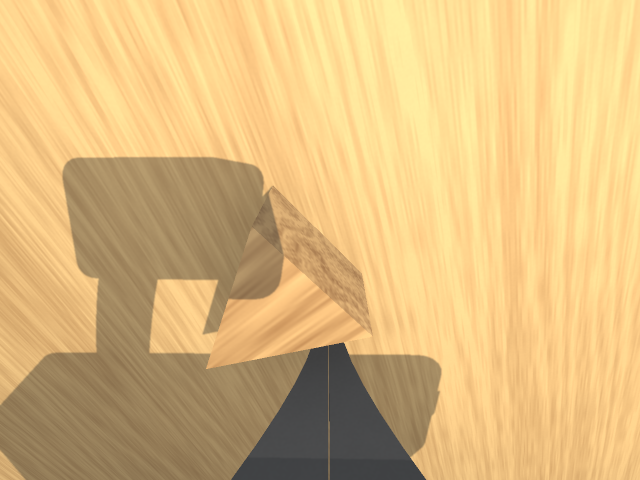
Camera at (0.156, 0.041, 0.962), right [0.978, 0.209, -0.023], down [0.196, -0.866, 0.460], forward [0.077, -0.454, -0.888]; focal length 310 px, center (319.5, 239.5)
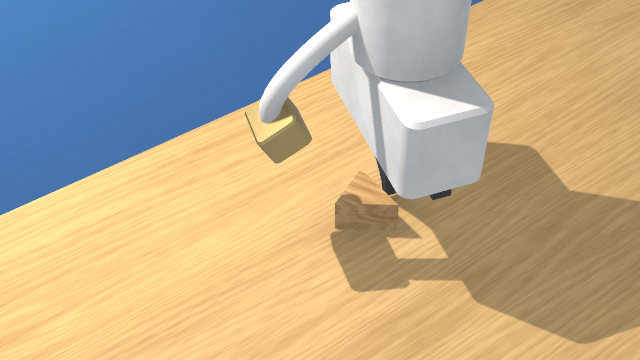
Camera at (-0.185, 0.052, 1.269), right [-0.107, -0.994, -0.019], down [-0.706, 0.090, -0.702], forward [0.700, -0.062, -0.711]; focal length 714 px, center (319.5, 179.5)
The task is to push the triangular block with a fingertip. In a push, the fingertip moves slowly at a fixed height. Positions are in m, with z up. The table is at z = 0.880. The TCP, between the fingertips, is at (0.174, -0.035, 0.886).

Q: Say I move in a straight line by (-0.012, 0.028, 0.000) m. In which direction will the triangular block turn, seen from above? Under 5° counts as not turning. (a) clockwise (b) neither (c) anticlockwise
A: c
